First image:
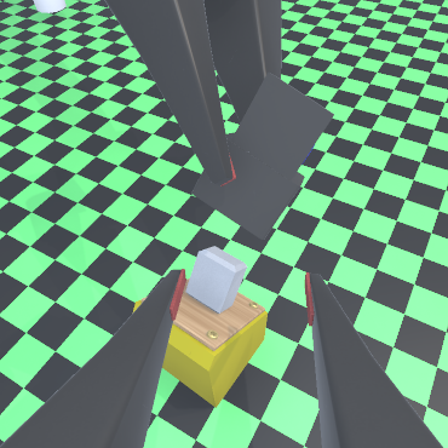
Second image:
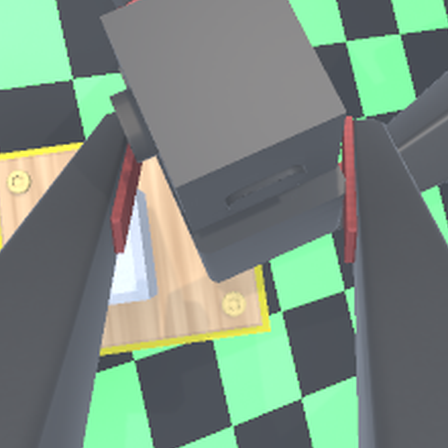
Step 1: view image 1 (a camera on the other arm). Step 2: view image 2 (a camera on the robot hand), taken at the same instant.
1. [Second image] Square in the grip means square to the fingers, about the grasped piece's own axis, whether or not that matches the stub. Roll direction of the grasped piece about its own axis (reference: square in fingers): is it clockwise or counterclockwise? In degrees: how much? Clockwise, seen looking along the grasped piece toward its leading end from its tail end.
counterclockwise, 27 deg

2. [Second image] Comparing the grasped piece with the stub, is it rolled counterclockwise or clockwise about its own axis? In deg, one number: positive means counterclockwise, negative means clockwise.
+16

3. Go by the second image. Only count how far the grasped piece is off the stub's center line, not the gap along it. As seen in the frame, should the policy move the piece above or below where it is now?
Below

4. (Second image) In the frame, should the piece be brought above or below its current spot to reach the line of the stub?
Below

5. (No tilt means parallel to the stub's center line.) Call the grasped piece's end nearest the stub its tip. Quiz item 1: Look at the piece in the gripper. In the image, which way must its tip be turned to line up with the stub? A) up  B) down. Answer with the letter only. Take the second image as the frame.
A

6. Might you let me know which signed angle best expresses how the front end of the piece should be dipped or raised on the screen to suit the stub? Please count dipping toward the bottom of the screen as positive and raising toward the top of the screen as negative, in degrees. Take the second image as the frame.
-12°

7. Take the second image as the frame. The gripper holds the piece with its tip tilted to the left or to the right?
The tip is tilted to the right.

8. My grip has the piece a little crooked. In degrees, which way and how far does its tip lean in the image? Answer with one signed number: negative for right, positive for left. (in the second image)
-3°

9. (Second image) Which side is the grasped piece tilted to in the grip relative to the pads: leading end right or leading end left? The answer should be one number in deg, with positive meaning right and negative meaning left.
0
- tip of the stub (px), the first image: [224, 255]
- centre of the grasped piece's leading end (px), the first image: [234, 209]
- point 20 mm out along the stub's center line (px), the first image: [237, 218]
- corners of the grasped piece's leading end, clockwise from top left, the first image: [190, 193], [209, 182], [272, 224], [263, 241]
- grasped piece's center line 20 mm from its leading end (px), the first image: [261, 165]
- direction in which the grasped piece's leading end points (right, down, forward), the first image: [-0.49, 0.75, 0.45]
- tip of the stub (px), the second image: [107, 247]
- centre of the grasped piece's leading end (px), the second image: [237, 169]
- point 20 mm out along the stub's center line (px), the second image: [94, 247]
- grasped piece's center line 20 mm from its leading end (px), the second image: [231, 132]
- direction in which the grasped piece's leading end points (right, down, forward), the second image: [0.08, 0.34, 0.94]
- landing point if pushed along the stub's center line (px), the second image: [236, 181]
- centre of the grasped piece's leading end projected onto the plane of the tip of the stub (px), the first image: [210, 277]

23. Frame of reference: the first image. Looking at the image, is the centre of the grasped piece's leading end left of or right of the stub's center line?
left

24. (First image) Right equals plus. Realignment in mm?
2.6 mm
